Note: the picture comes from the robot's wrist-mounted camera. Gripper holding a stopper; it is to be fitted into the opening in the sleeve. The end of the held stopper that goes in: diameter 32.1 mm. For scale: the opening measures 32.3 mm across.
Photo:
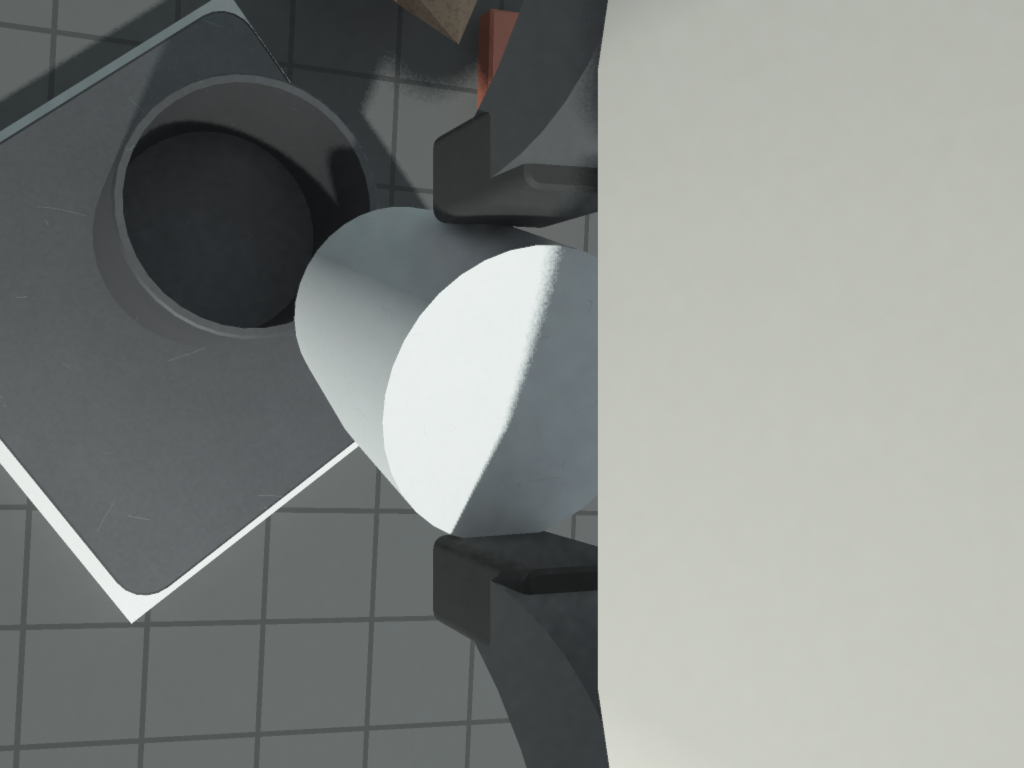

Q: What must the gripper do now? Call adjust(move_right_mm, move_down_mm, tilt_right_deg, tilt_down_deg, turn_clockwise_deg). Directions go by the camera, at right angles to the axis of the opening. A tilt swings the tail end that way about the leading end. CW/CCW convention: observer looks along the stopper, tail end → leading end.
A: adjust(-17.1, -13.4, -9, -19, 0)
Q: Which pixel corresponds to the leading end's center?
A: [392, 307]
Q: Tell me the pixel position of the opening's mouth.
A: [250, 205]
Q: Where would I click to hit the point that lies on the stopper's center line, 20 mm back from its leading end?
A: [462, 355]
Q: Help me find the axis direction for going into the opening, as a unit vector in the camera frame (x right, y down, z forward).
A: [-0.37, 0.00, 0.93]
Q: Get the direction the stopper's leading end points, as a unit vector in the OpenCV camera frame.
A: [-0.49, -0.33, 0.81]
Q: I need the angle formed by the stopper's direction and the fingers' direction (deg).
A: 21
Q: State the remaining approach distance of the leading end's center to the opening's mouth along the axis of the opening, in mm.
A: Can't tell exactly when looking along the axis: about 0 to 14 mm. A look from the side would settle it.
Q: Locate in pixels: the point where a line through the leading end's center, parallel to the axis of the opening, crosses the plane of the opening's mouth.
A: [377, 310]
